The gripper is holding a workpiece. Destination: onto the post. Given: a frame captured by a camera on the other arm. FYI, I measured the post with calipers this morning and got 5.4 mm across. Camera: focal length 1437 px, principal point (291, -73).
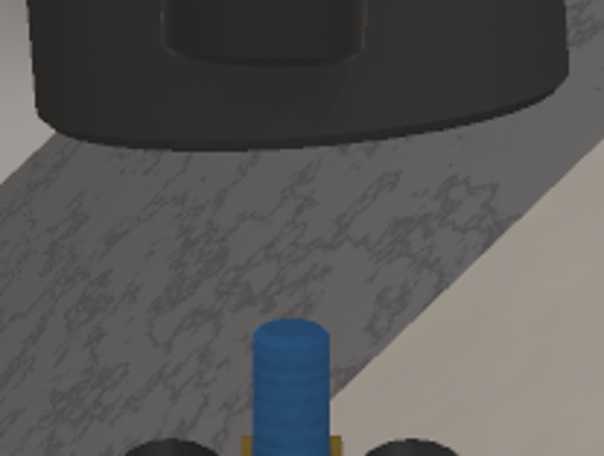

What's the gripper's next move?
Swing the workpiece's rear end 4° right and 2° away from the camera, pivoting on its leading end. Move the workpiece 0.9 mm left and 1.9 mm away from the camera. Then guide it straight on.

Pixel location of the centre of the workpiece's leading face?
(302, 94)

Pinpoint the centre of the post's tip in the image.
(290, 327)

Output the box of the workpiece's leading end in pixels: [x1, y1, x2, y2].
[38, 51, 569, 154]

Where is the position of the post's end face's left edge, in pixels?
(260, 327)

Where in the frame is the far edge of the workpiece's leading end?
(301, 55)

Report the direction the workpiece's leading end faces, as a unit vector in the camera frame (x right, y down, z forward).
[0.08, 1.00, 0.06]

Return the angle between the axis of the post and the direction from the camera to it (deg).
73°

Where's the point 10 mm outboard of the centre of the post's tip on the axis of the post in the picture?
(290, 184)

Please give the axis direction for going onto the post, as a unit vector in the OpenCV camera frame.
[0.00, 1.00, 0.02]

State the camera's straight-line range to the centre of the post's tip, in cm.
10.4 cm

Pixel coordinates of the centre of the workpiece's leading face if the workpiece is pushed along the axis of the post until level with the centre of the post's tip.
(303, 335)

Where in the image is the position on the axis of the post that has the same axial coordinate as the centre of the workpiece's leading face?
(290, 91)
